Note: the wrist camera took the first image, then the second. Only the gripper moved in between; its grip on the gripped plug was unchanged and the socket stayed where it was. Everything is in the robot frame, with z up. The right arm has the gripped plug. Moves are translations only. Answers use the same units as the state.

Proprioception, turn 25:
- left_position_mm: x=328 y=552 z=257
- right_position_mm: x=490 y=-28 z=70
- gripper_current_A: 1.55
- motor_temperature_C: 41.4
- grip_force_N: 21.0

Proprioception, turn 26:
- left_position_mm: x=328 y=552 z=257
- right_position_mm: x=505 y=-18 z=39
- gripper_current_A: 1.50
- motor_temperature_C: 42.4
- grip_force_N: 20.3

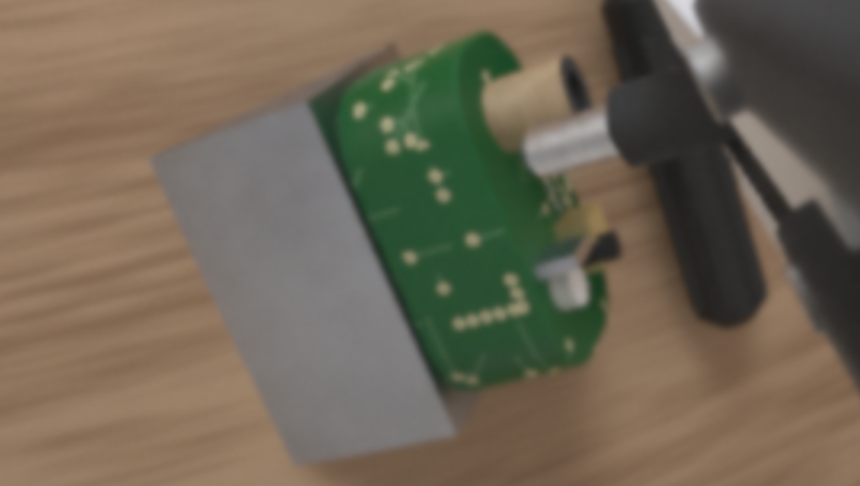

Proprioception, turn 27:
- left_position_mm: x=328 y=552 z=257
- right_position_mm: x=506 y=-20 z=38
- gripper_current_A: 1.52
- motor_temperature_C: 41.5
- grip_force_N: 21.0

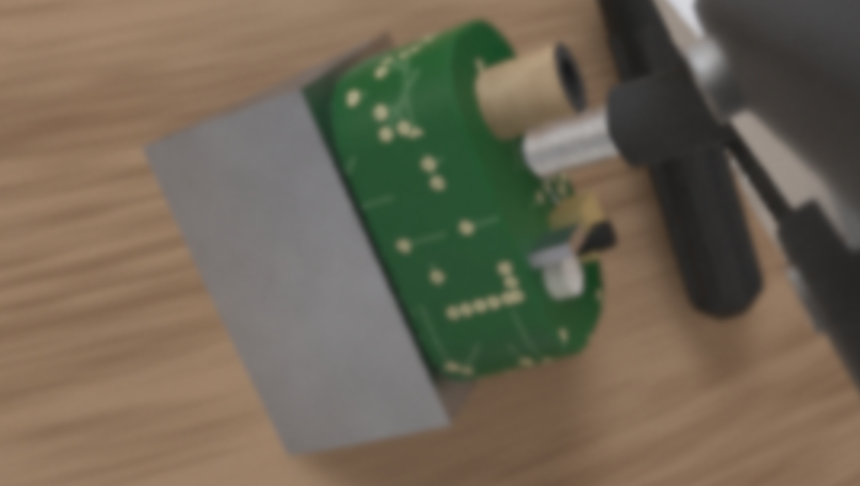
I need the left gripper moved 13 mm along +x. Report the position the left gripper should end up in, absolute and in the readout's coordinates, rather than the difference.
x=341 y=552 z=257
